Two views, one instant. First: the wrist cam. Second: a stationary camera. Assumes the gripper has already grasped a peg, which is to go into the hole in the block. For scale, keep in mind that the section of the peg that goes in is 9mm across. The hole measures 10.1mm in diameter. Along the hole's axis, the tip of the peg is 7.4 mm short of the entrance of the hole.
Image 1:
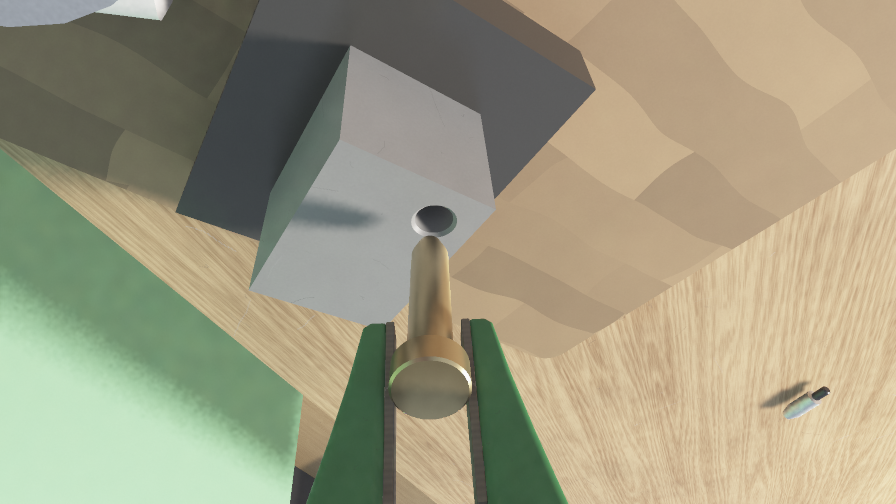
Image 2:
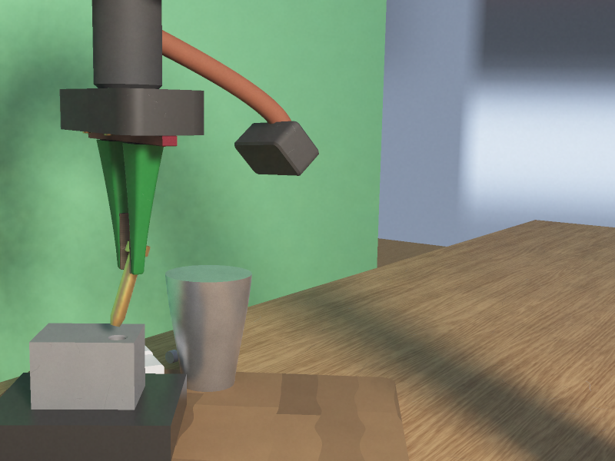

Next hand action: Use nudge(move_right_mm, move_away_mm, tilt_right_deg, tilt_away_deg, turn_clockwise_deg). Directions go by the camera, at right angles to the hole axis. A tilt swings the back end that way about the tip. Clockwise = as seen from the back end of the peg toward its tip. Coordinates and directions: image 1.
nudge(1.5, -1.0, 1, 19, 0)
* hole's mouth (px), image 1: (434, 221)
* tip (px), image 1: (429, 245)
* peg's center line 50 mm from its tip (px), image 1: (430, 381)
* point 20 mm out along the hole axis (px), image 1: (437, 281)
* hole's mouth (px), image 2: (117, 337)
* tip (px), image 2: (115, 325)
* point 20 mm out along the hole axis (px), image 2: (117, 305)
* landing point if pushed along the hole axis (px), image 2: (115, 337)
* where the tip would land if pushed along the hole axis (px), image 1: (428, 225)

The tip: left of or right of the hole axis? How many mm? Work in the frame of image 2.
left, 1.5 mm

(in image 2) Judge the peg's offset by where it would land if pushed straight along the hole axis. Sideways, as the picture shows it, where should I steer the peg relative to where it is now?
Further right
